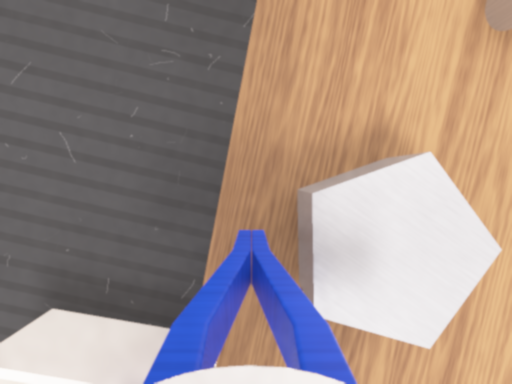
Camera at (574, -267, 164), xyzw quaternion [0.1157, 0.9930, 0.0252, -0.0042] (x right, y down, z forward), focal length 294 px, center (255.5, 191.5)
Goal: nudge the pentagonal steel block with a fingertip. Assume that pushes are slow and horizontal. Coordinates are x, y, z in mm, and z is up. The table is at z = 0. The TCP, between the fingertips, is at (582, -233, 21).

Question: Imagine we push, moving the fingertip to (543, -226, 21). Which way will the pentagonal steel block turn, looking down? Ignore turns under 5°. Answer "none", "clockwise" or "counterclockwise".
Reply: none
